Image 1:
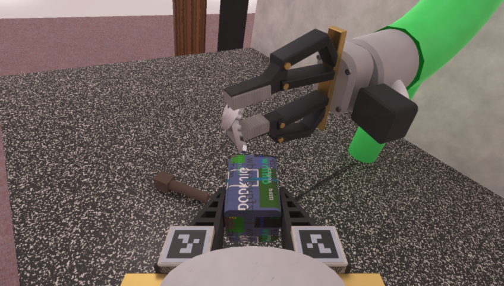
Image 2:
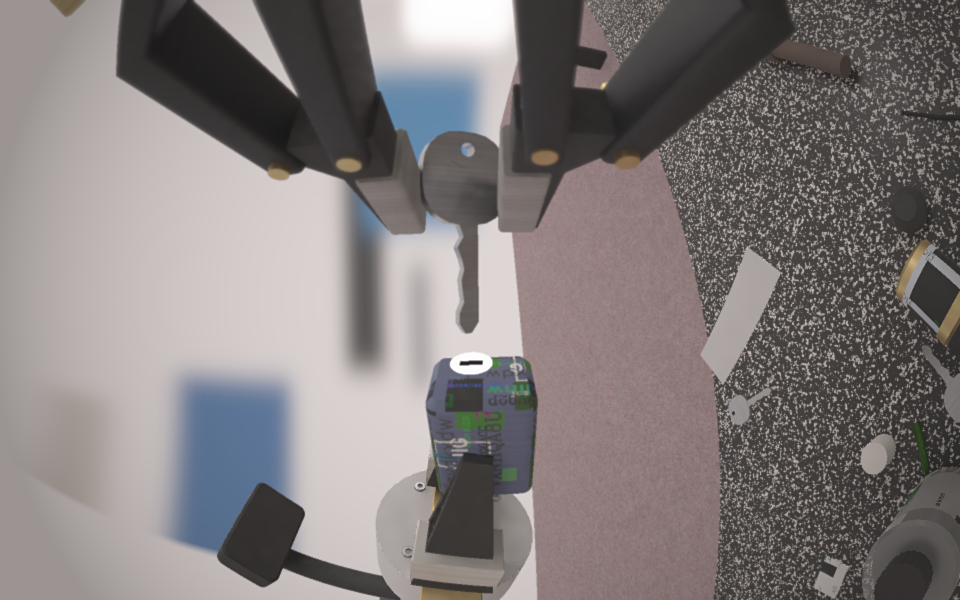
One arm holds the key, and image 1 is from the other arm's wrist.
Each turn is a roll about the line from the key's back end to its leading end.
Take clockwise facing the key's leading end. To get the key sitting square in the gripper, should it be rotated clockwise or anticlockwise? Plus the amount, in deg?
anticlockwise, 31.4°
